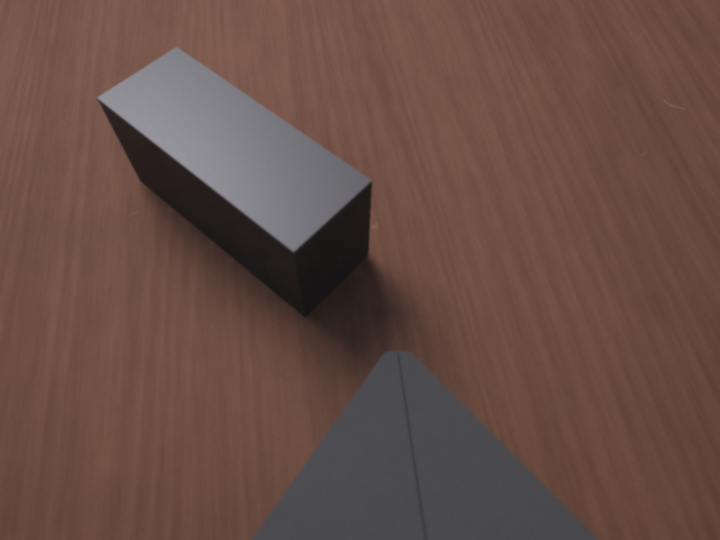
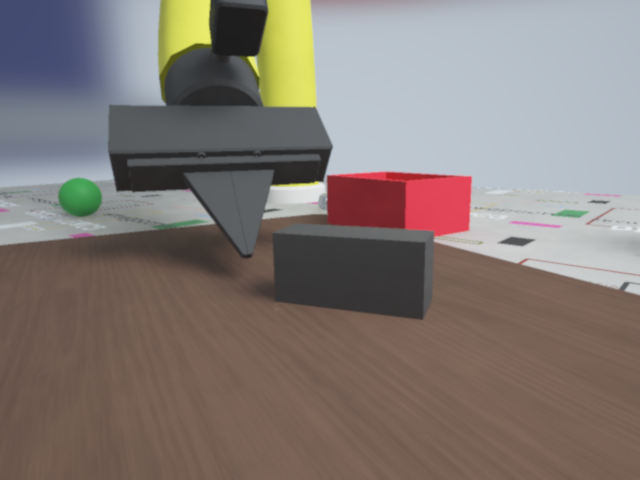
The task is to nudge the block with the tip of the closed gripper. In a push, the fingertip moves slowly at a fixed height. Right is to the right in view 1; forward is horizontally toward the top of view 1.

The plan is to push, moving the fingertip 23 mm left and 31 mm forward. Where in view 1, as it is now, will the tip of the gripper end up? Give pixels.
(305, 243)

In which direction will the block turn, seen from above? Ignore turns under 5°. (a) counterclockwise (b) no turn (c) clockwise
b

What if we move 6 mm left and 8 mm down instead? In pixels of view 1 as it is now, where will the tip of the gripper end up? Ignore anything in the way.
(368, 370)

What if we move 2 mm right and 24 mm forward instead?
(401, 267)

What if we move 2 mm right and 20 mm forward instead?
(403, 281)

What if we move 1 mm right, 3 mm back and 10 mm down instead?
(397, 383)
